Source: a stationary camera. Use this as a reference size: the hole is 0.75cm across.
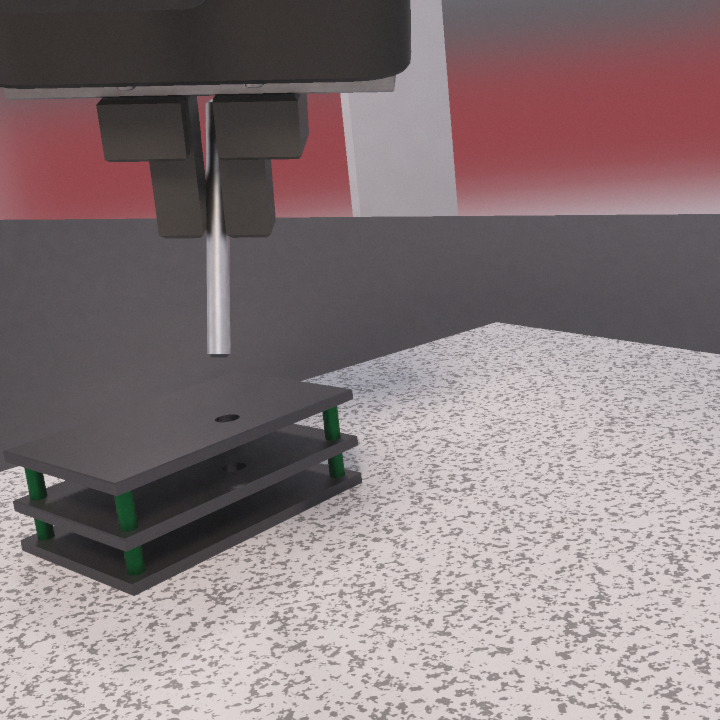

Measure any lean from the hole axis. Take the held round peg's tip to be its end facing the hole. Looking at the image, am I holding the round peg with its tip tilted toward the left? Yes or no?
Yes
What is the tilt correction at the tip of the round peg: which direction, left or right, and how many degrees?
Right, 8°
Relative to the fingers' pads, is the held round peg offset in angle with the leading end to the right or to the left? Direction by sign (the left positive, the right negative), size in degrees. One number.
0
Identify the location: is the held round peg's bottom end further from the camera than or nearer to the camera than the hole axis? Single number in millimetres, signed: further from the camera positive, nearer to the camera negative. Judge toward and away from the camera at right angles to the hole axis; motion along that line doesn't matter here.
0.0
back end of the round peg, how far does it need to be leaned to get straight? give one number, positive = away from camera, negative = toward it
-13°
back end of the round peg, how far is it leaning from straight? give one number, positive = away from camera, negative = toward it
+13°
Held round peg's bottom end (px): (218, 357)
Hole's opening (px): (227, 418)
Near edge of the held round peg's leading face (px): (219, 357)
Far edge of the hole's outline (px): (226, 414)
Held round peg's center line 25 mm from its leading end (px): (218, 272)
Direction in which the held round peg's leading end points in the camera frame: [0.00, 1.00, 0.01]
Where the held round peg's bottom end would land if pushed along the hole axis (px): (227, 418)
